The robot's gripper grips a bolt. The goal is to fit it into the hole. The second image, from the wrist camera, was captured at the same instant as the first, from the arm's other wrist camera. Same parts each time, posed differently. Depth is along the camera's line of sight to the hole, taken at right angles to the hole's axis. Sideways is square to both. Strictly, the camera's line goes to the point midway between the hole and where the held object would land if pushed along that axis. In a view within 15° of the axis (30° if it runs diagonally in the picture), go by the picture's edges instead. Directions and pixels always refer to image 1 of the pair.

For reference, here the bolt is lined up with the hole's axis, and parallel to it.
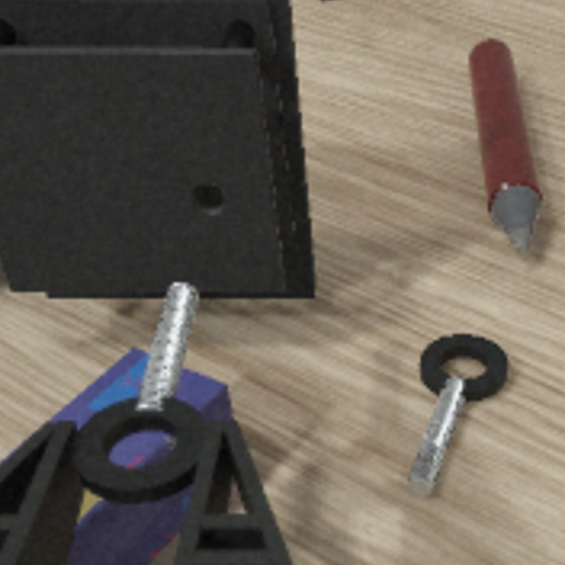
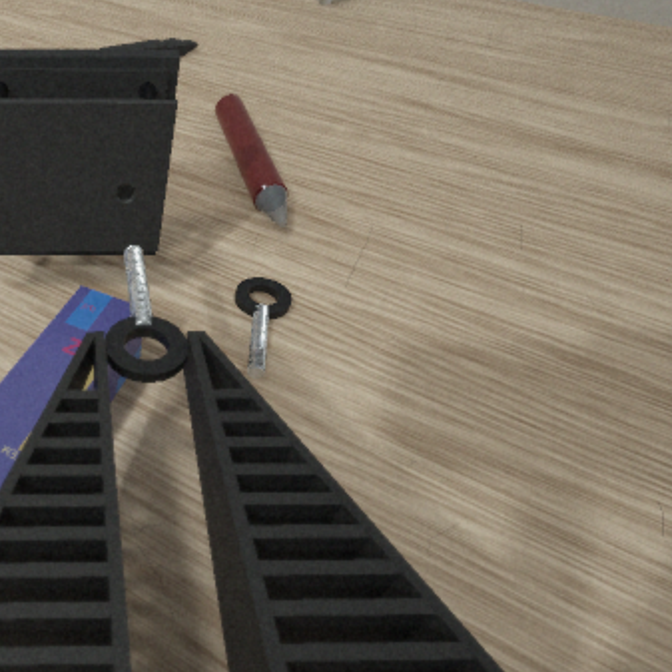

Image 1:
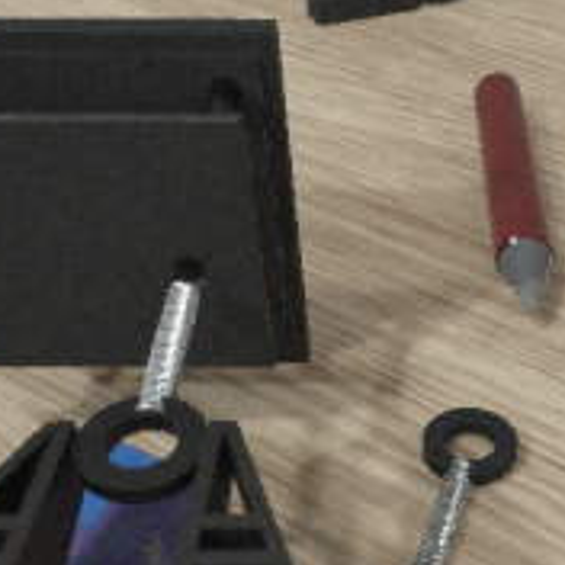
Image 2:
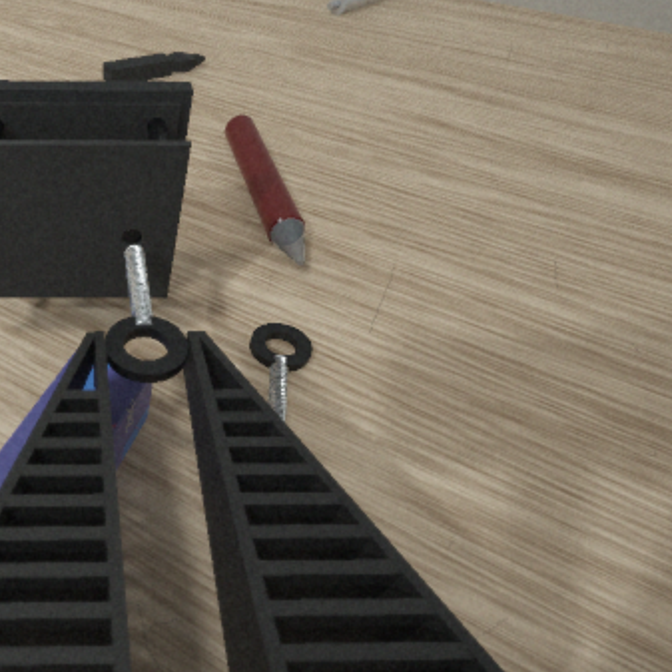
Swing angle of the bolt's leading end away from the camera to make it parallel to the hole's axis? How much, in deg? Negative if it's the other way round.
0.3

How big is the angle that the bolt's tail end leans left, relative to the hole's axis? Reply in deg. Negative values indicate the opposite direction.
0.1
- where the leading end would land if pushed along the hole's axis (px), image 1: (190, 272)
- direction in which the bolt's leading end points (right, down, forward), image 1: [-0.01, -0.74, 0.67]

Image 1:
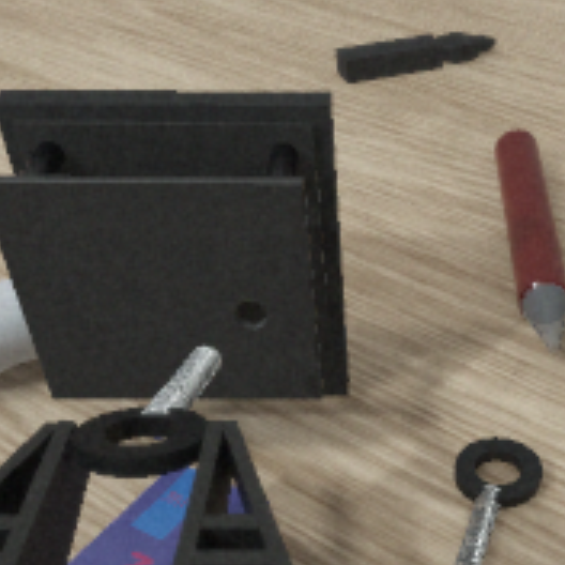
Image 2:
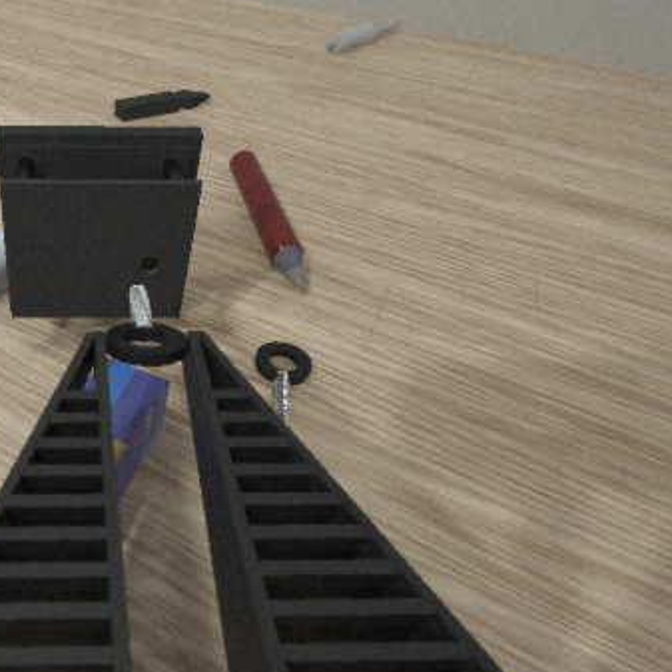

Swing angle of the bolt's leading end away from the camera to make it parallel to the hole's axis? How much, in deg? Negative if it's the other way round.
-17.9

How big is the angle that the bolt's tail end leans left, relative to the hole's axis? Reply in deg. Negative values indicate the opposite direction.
8.9
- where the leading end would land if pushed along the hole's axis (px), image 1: (221, 300)
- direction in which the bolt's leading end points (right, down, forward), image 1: [0.04, -0.43, 0.90]

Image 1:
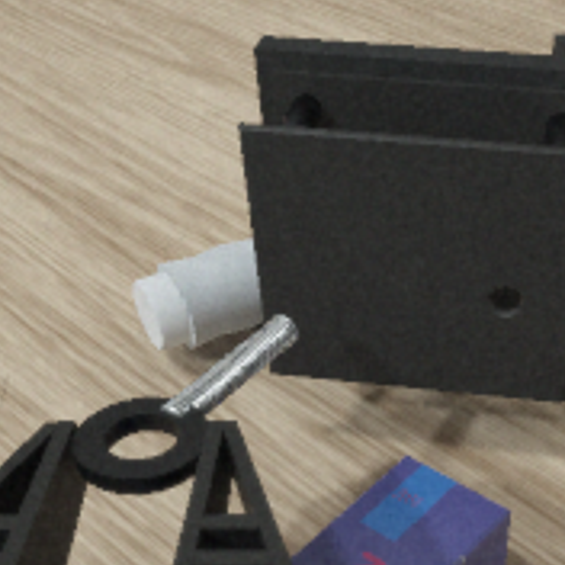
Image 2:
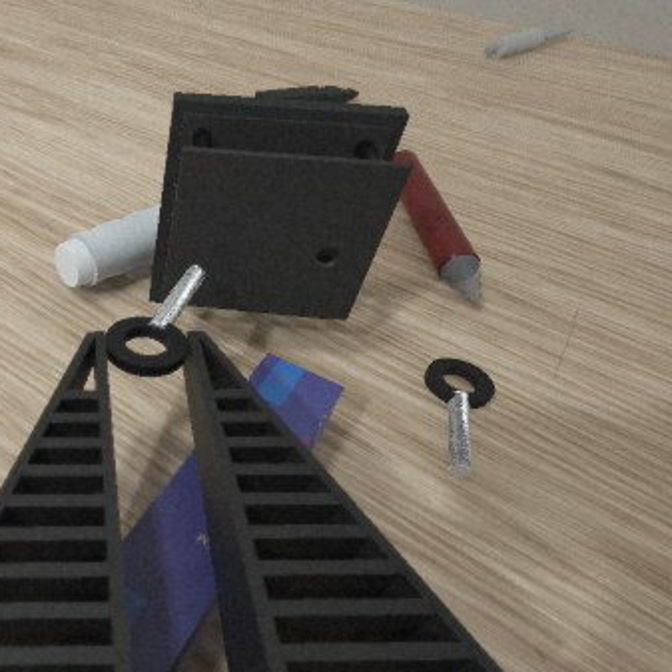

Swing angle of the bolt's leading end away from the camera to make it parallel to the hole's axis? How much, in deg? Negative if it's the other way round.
-0.3

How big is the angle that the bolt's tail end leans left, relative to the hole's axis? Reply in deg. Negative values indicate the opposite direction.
19.9
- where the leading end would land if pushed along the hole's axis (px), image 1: (301, 290)
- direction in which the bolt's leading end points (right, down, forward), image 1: [0.45, -0.56, 0.69]
